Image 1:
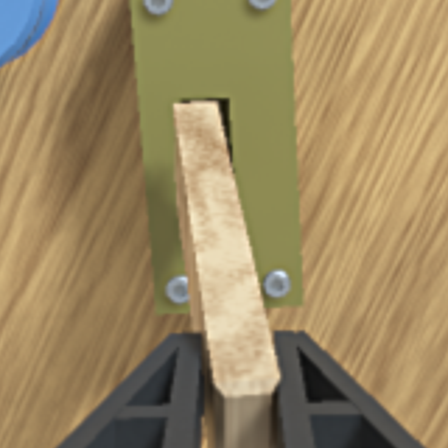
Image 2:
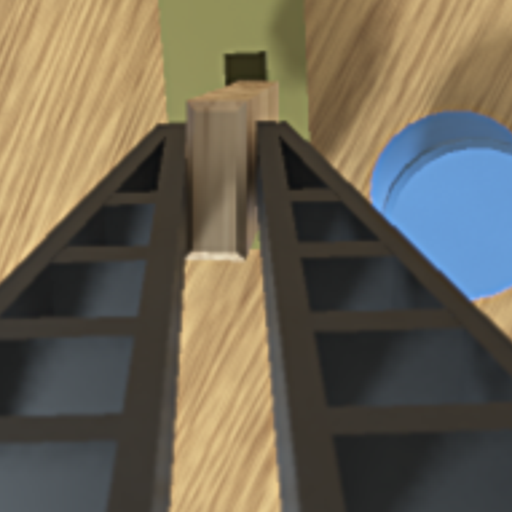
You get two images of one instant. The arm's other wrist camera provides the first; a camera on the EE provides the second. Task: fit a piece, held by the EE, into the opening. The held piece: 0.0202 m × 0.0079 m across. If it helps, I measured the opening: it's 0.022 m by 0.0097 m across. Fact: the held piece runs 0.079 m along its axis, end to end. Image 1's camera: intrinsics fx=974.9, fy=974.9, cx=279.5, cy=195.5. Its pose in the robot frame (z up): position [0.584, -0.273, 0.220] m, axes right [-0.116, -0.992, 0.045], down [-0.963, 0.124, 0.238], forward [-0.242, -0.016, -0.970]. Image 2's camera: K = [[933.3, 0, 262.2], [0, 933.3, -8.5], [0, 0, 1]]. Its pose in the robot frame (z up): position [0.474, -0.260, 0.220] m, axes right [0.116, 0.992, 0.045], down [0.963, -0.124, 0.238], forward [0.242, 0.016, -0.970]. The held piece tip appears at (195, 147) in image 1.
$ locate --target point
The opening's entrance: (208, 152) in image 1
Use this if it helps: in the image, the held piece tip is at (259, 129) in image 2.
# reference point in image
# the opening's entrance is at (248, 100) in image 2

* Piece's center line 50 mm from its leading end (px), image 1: (222, 307)
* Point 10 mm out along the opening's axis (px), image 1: (206, 163)
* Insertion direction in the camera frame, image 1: [-0.04, -0.24, 0.97]
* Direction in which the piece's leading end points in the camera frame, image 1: [-0.15, -0.51, 0.84]
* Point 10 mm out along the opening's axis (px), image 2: (249, 116)
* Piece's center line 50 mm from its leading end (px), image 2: (236, 156)
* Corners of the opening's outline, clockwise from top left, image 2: (223, 53), (267, 51), (272, 145), (228, 147)
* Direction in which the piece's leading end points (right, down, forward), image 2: [0.07, 0.06, 1.00]
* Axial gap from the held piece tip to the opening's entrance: 9.7 mm
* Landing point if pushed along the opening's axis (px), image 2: (257, 112)
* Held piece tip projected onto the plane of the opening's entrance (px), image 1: (197, 138)
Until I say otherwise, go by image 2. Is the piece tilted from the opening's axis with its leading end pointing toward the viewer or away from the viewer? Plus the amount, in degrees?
Away, 18°
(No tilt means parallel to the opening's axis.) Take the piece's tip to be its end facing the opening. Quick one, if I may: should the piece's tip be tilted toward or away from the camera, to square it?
Toward
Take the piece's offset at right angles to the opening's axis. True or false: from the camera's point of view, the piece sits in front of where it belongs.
False
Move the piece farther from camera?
No
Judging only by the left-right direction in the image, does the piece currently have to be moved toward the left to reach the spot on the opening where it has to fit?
Yes
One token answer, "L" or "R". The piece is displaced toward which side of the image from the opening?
R
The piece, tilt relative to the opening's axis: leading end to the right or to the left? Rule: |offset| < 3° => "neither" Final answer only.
Right
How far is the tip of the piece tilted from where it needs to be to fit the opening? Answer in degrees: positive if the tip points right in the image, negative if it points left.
+5°
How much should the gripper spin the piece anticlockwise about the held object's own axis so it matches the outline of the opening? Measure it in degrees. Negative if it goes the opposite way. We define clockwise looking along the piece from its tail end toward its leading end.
+3
